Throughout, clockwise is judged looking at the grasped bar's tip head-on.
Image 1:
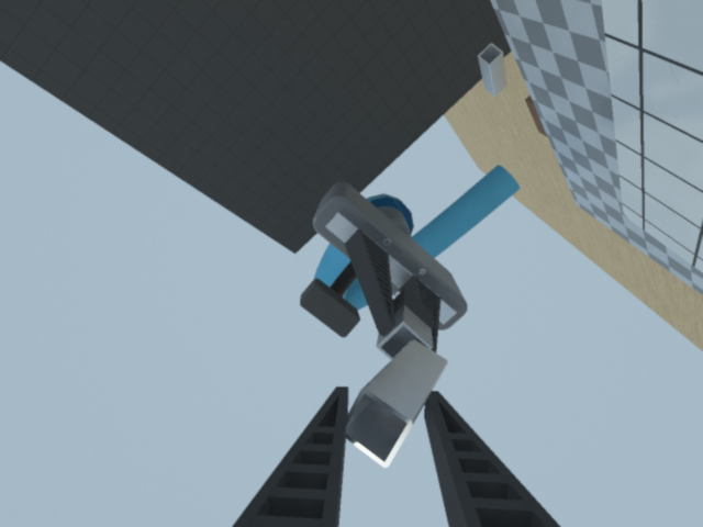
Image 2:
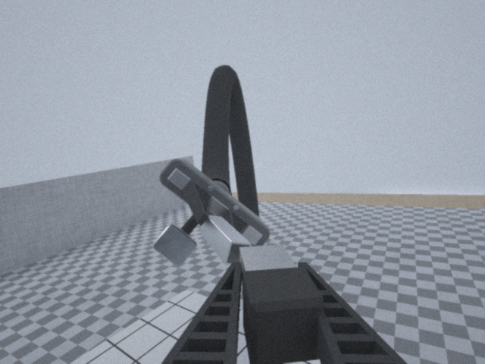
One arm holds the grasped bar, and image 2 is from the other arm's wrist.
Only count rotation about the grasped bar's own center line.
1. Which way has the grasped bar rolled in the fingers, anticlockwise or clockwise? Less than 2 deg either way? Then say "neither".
anticlockwise
